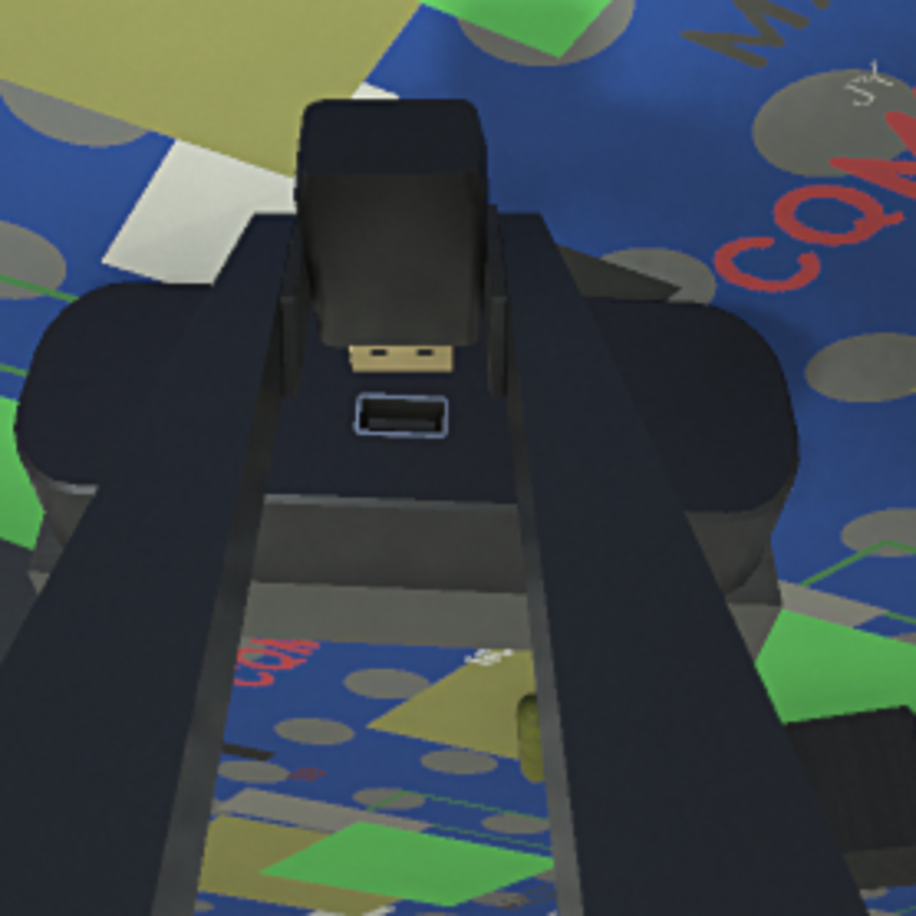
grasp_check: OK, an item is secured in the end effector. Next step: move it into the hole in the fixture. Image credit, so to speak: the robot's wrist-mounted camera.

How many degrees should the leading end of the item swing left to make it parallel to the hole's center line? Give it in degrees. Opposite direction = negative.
+1.0
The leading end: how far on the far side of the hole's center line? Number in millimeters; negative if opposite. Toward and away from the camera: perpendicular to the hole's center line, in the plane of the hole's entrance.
-8.9
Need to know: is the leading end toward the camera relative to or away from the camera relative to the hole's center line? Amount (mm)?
toward, 8.9 mm
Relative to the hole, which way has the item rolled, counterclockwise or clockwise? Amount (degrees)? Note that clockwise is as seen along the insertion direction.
counterclockwise, 2.3 degrees
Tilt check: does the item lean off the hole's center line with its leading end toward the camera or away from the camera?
away
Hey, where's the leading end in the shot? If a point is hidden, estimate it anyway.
(403, 352)
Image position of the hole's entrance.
(401, 415)
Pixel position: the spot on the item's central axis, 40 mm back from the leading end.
(392, 184)
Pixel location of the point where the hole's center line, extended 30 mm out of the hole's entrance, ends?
(399, 301)
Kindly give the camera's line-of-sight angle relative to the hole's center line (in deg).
25.9 degrees
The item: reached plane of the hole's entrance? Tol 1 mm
no
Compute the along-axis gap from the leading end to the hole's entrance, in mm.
33.8 mm
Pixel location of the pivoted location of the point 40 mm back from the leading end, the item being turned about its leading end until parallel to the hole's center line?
(398, 140)
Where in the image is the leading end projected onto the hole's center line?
(398, 284)
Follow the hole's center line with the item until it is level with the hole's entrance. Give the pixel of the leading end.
(405, 480)
